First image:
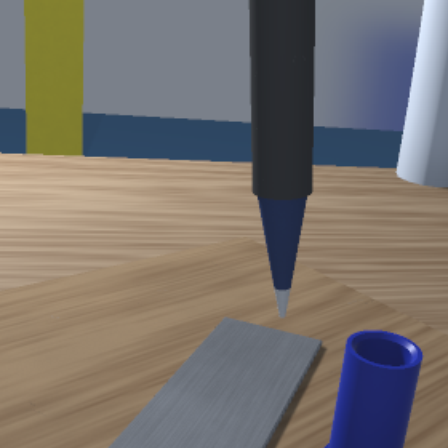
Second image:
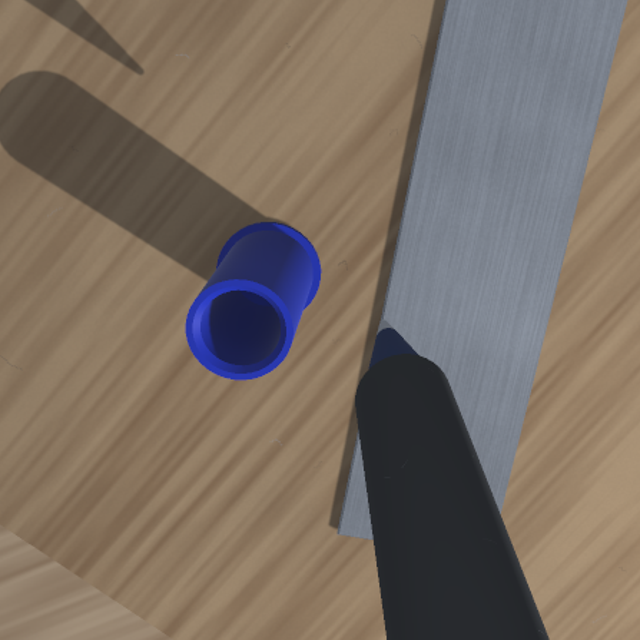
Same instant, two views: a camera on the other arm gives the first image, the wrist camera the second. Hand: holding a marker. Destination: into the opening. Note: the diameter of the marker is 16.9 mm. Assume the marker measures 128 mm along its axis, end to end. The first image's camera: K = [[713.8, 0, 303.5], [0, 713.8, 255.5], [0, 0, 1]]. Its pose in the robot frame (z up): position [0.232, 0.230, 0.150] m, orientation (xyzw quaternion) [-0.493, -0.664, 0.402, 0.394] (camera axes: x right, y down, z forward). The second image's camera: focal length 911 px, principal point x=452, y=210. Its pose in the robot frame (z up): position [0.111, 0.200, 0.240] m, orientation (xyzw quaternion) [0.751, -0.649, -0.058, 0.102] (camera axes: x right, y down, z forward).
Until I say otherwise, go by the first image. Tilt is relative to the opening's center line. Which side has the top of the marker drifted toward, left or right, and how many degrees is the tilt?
Left, 7°
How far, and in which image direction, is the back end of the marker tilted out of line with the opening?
7° to the left
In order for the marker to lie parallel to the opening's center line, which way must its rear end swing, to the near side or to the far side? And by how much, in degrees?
Far side, 1°
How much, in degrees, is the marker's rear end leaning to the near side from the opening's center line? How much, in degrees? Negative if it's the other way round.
1
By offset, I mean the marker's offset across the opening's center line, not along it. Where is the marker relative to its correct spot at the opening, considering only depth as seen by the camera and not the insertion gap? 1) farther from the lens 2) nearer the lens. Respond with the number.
2
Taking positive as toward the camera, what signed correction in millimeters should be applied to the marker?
-5.9 mm
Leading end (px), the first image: x=282, y=316
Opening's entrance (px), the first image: x=384, y=348
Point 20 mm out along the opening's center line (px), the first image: x=395, y=290
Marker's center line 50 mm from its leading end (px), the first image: x=282, y=154
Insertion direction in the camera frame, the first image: [-0.13, 0.92, 0.37]
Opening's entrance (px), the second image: x=239, y=330
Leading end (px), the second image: x=383, y=323
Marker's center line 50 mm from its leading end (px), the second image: x=410, y=426
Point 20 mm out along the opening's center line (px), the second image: x=221, y=365
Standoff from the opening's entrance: 8.1 mm
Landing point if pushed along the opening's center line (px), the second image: x=384, y=310
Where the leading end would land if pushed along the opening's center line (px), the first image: x=279, y=340
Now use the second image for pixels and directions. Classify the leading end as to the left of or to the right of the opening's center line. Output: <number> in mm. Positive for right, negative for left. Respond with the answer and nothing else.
29.8
